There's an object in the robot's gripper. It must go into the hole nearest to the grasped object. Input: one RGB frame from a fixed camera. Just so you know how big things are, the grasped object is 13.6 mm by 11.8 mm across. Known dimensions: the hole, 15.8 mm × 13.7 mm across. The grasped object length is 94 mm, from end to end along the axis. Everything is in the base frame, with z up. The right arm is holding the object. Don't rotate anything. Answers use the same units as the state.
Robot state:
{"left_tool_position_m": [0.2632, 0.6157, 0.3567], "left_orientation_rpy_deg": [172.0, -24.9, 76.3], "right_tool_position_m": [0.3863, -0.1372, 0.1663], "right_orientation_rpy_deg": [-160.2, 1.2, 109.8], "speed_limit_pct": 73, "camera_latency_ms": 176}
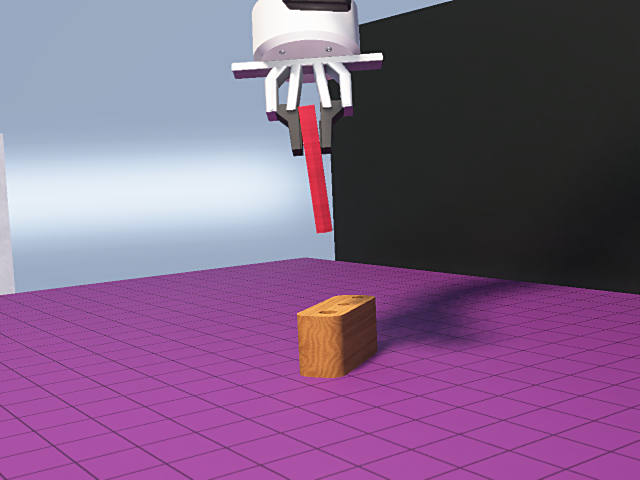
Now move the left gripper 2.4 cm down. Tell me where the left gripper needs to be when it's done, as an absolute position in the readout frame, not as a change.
[0.2632, 0.6157, 0.3327]

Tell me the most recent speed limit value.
73%
